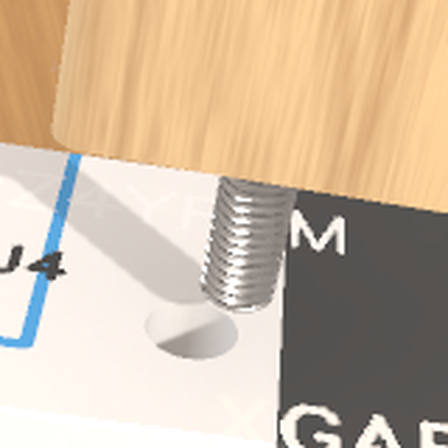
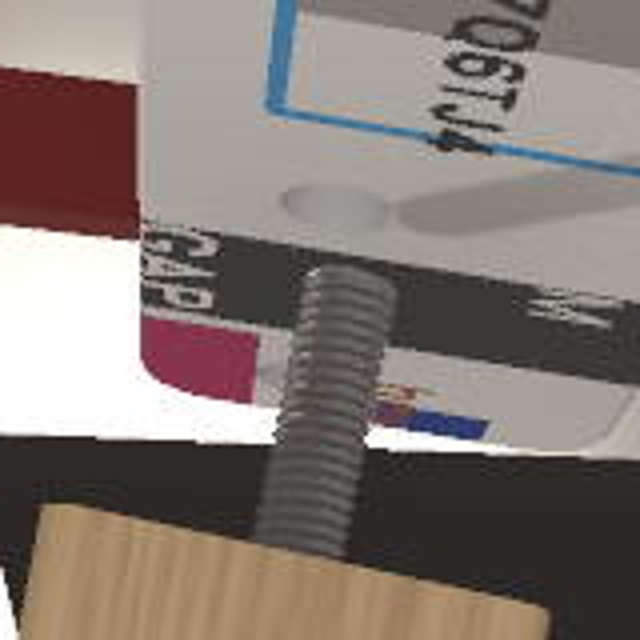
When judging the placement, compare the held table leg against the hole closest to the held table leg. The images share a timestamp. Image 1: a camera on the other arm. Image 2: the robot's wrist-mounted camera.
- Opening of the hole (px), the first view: x=191, y=329
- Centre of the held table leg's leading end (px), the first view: x=237, y=289
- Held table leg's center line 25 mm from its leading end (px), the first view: x=294, y=13
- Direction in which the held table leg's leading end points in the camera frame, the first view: [-0.19, 0.82, 0.54]
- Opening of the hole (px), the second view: x=339, y=208
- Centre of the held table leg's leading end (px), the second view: x=352, y=282
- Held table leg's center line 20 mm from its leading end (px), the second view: x=287, y=596
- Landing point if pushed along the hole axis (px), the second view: x=359, y=231
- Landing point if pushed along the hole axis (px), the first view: x=231, y=323
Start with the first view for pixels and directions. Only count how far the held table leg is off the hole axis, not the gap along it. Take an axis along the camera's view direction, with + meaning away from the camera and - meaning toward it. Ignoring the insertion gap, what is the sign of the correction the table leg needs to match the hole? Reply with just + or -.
-
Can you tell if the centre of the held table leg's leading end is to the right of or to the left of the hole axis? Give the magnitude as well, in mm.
Right, 3.0 mm
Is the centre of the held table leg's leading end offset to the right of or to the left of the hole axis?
Right
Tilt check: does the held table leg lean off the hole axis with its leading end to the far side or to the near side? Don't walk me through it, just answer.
Far side
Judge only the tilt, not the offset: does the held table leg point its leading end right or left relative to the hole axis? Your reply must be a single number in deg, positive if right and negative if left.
-1
